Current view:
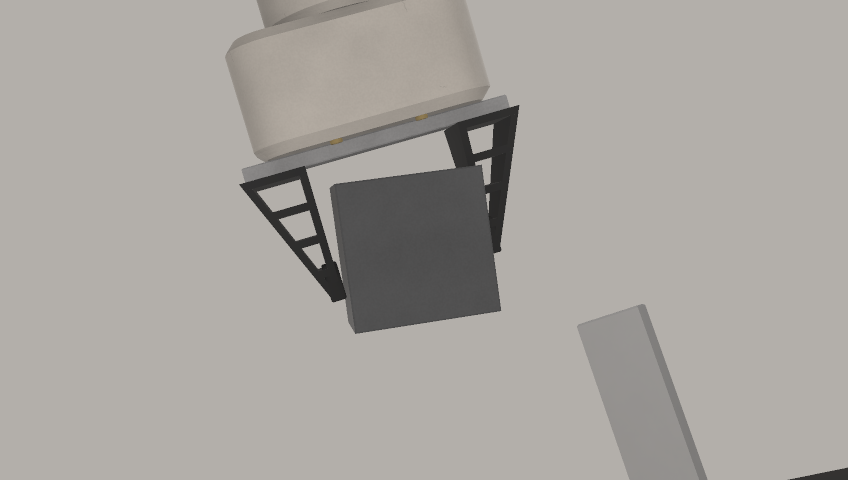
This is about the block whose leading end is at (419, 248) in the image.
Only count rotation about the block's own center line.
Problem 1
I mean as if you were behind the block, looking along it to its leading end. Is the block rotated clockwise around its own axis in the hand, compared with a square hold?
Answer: no
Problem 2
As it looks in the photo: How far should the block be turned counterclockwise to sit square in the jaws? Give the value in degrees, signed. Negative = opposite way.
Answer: 9
